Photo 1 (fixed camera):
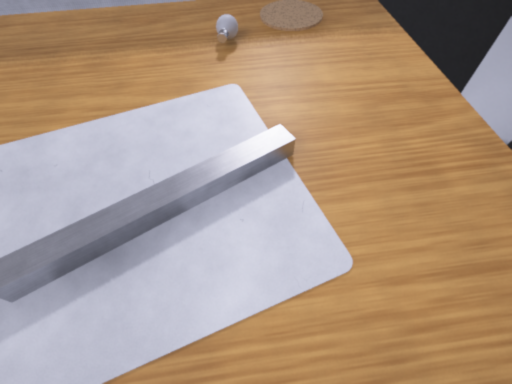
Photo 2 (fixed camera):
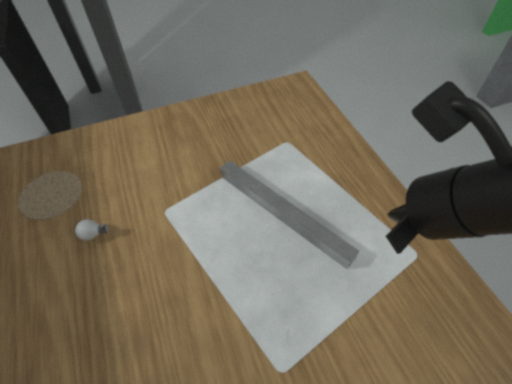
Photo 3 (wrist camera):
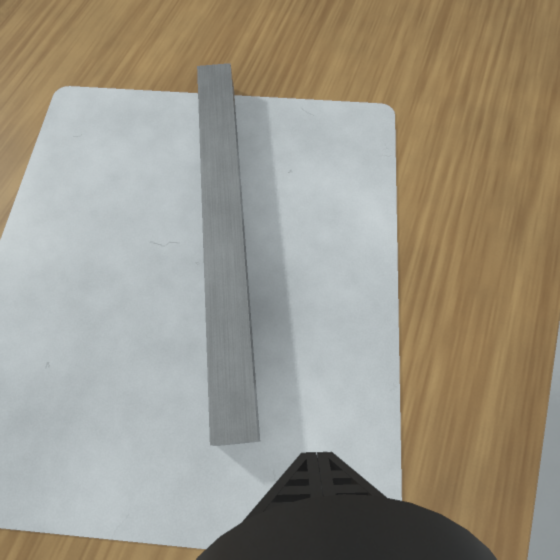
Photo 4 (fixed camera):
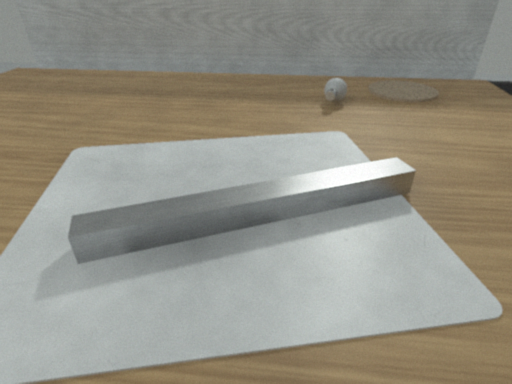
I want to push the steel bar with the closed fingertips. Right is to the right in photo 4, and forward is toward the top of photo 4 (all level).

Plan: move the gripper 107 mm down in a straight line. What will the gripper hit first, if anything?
The table
